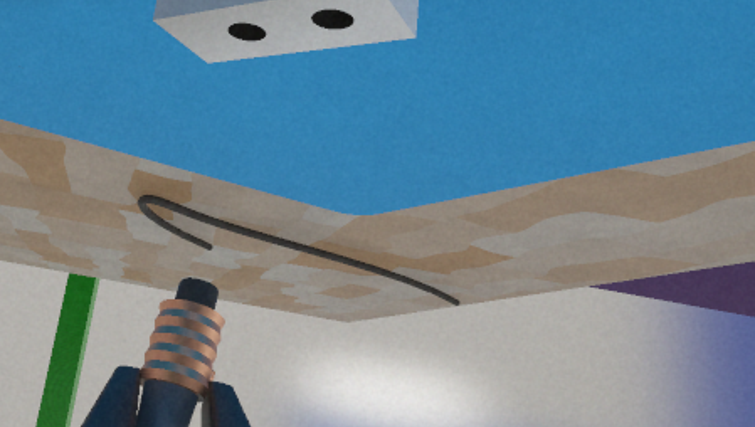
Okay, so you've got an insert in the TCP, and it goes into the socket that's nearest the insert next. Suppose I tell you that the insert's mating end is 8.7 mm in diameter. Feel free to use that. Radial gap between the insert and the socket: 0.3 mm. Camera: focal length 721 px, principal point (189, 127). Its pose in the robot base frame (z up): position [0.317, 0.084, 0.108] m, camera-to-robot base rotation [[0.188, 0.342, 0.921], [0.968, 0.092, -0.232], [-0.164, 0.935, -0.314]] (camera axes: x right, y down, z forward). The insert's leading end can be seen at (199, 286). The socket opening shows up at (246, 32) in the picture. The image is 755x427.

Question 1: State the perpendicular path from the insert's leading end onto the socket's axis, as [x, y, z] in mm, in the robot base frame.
[-2.2, 2.1, 0.0]
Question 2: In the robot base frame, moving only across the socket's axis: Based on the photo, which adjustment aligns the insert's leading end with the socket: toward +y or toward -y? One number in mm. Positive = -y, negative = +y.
-2.1
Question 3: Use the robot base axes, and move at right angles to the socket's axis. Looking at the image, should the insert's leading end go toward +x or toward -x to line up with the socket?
-x
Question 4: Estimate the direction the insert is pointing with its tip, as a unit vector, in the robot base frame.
[0.28, 0.05, -0.96]
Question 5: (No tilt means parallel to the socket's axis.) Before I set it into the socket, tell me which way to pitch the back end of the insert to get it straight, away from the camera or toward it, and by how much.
Away from the camera by 15.6°
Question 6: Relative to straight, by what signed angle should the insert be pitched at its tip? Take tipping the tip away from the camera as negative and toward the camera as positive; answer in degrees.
+15.6°
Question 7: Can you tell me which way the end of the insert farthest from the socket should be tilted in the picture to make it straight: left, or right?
Right
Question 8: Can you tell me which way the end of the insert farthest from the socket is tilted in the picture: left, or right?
Left
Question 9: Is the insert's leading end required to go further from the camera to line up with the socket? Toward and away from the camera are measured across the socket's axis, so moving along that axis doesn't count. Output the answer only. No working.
no
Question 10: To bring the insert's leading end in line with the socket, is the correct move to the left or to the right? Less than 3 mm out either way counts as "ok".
ok
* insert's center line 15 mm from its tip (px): (180, 355)
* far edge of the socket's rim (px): (245, 40)
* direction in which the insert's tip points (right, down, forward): [0.26, -0.80, 0.55]
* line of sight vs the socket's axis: 63.6°
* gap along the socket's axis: 59.4 mm
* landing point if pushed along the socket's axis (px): (239, 36)
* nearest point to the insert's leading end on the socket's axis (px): (207, 286)
